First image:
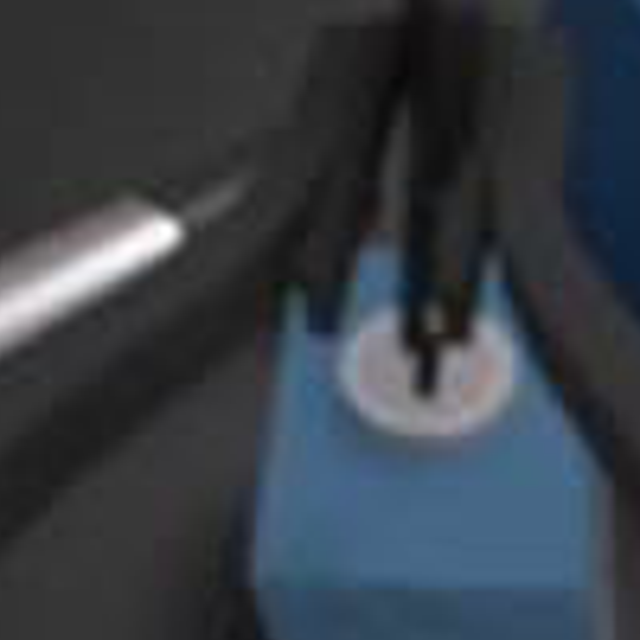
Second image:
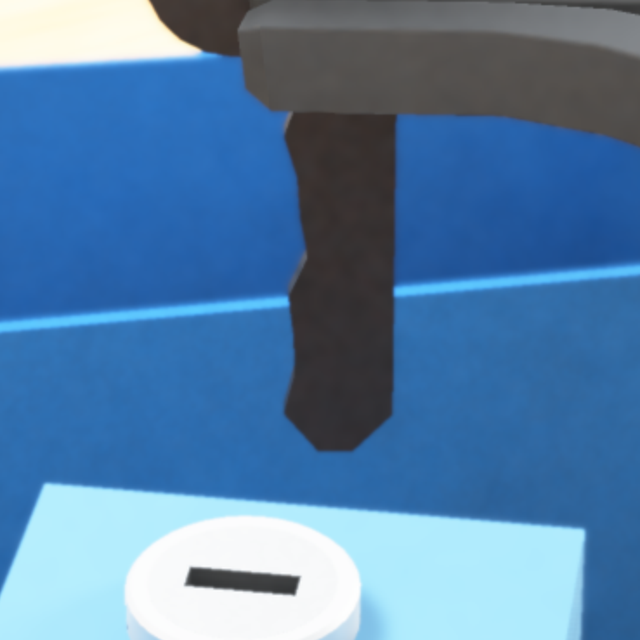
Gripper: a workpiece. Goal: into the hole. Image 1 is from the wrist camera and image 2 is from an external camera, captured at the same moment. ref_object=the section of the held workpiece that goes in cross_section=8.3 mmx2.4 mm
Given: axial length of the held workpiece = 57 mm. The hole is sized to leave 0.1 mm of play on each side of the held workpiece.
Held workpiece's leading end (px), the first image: (410, 340)
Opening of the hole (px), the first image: (427, 365)
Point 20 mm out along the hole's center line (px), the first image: (406, 236)
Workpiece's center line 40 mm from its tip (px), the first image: (436, 24)
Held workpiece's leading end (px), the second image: (335, 444)
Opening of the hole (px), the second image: (242, 581)
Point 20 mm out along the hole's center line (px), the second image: (237, 356)
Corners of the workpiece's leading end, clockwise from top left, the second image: (318, 437), (352, 437), (352, 452), (317, 451)
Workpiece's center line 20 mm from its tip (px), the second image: (336, 189)
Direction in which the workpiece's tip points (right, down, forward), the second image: [-0.02, 0.92, 0.39]
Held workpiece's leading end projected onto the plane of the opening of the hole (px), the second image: (336, 588)
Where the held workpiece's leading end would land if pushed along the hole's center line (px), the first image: (423, 420)

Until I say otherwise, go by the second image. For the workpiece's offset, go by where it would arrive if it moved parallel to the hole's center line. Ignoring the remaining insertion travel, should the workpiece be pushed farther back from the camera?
Yes.

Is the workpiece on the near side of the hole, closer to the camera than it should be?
Yes

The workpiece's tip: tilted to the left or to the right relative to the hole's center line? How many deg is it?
Left, 0.8 degrees

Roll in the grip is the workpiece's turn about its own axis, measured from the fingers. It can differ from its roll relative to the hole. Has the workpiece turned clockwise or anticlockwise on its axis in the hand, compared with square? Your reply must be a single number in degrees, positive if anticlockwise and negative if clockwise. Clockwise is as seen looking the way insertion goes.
13.2

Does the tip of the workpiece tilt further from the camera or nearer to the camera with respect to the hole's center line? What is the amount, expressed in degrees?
Nearer, 8.3 degrees

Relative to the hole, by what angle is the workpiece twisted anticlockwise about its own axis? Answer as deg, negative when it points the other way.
8.7

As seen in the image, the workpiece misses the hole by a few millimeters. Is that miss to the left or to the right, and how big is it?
To the right, 7.0 mm
